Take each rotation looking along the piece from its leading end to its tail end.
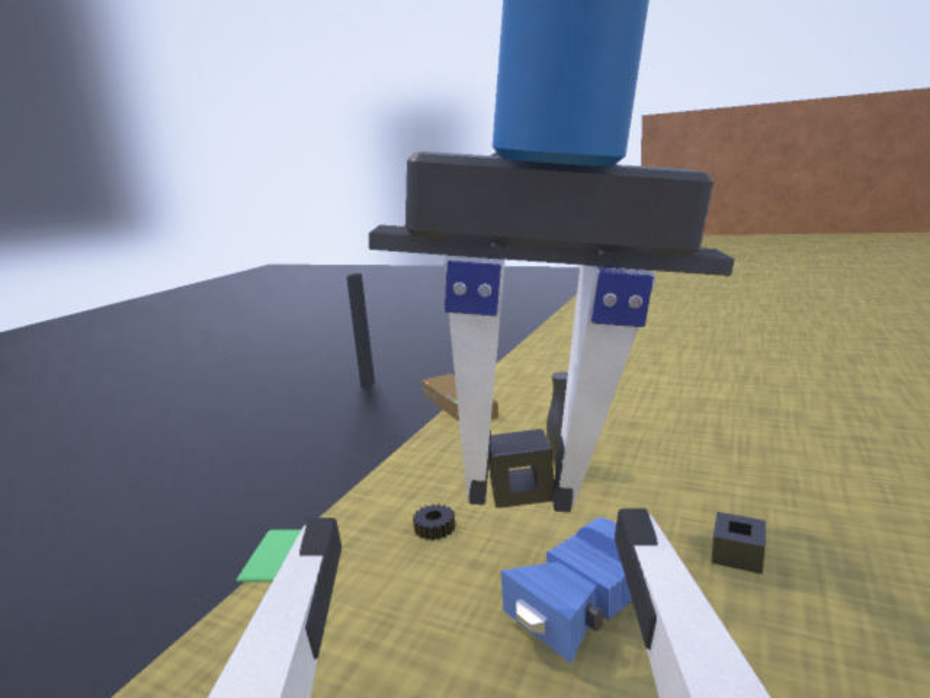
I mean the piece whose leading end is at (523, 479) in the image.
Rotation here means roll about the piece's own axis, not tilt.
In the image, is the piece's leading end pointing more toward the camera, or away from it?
toward
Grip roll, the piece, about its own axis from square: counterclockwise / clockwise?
counterclockwise
